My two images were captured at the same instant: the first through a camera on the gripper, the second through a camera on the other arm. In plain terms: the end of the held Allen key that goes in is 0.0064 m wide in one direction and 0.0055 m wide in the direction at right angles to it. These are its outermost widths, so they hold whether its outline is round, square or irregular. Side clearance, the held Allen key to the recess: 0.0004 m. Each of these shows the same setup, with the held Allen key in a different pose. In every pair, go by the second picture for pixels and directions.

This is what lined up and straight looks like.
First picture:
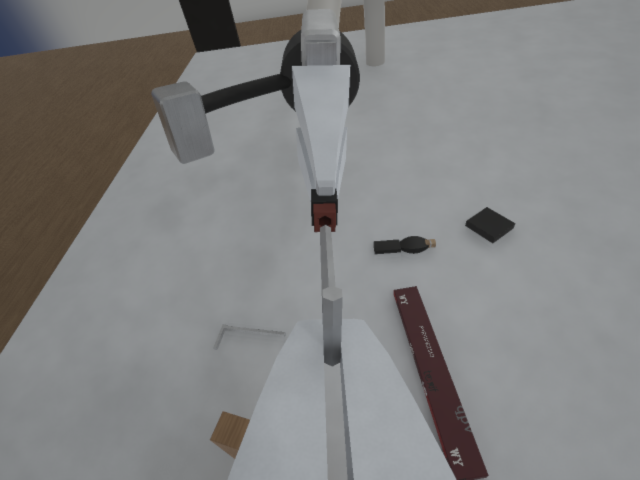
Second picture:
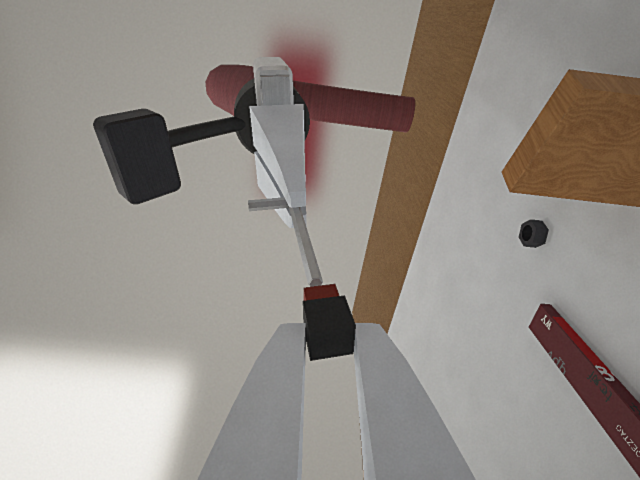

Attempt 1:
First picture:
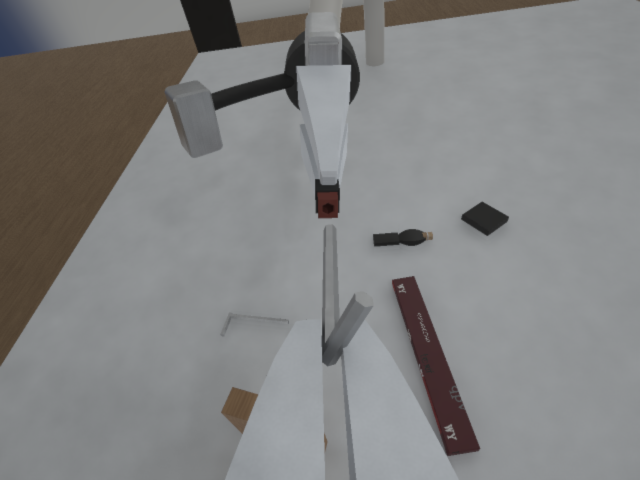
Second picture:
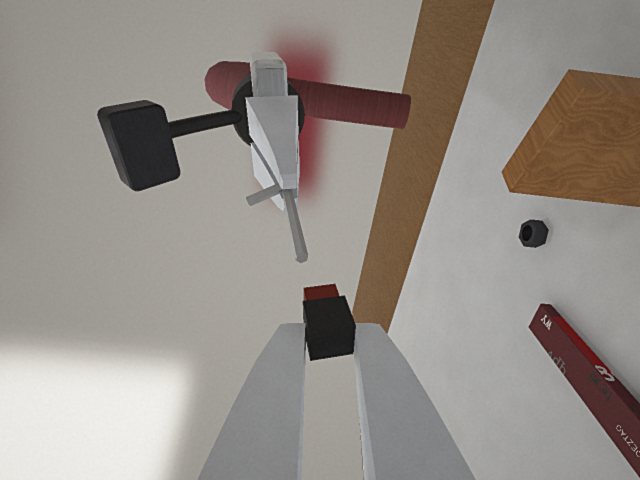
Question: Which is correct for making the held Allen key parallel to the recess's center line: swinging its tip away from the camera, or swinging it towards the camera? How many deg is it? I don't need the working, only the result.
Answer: 1.9° towards
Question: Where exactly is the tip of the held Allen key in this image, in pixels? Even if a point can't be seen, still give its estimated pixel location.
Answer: (301, 258)
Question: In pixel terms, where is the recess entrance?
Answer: (319, 295)
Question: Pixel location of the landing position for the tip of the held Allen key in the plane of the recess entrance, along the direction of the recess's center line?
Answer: (311, 296)
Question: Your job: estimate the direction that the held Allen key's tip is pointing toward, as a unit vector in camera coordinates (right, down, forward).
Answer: [0.18, 0.57, -0.80]

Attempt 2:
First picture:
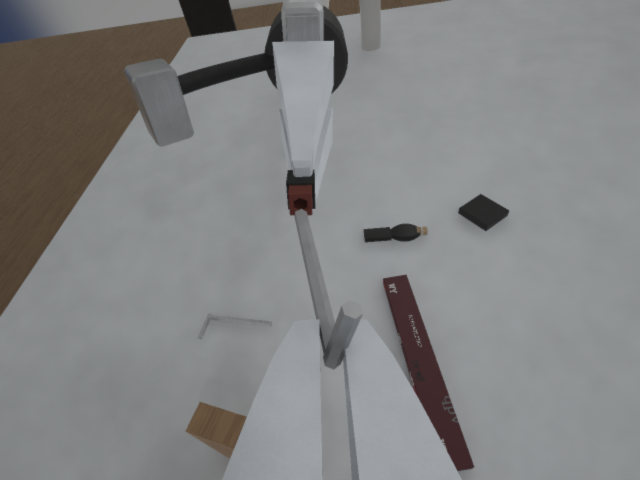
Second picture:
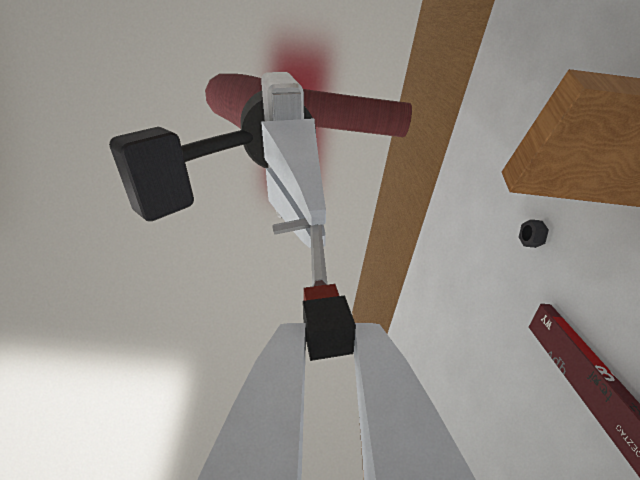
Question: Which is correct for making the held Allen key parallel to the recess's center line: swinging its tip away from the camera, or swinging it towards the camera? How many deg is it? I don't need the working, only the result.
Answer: 11.5° away
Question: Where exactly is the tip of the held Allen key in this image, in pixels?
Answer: (319, 285)
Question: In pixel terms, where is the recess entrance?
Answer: (319, 295)
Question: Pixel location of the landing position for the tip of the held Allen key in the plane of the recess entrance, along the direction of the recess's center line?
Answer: (322, 295)
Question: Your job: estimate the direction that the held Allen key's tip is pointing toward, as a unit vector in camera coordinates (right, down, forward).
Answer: [0.03, 0.40, -0.92]
